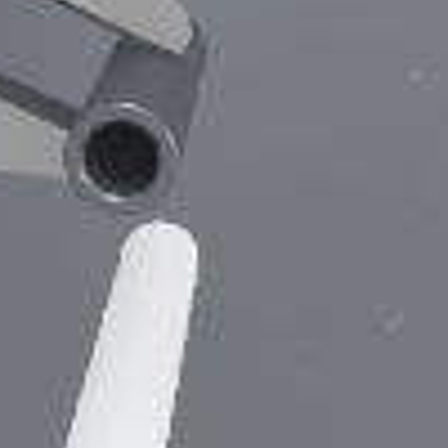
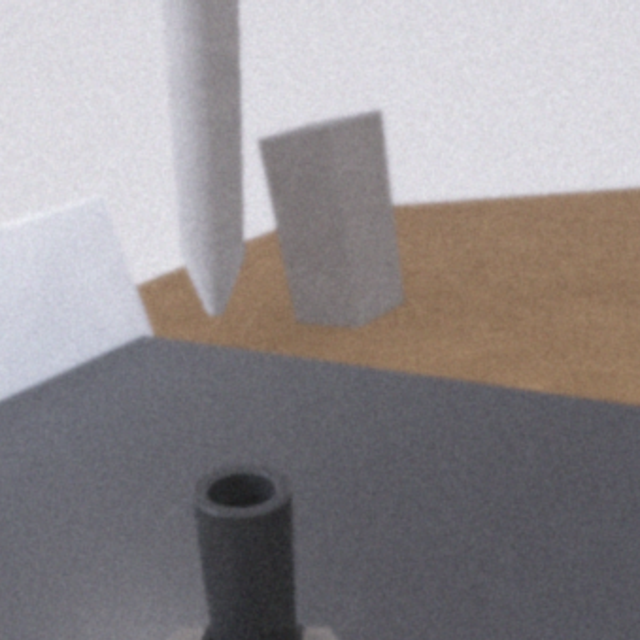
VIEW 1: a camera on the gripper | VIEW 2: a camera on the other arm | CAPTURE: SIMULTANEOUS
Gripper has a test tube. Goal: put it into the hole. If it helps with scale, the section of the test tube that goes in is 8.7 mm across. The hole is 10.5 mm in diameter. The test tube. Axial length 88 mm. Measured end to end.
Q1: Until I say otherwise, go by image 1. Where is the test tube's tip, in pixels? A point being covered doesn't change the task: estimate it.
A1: (166, 231)

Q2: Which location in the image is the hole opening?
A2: (120, 160)

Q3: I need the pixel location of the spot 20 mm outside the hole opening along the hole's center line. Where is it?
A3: (101, 208)

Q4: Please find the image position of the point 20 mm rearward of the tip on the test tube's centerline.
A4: (150, 302)

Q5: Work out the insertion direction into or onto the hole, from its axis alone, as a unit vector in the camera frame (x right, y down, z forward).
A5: [0.05, -0.41, 0.91]

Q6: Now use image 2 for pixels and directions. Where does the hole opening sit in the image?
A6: (241, 487)

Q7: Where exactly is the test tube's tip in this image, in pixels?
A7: (215, 313)

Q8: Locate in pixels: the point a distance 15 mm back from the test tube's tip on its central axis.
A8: (209, 190)

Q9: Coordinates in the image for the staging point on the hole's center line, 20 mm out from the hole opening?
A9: (230, 360)

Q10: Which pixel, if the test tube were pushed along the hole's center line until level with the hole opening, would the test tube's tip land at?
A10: (230, 462)

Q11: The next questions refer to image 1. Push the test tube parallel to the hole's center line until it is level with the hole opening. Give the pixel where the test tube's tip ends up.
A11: (181, 172)

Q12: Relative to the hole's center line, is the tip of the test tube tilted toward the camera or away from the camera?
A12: Toward
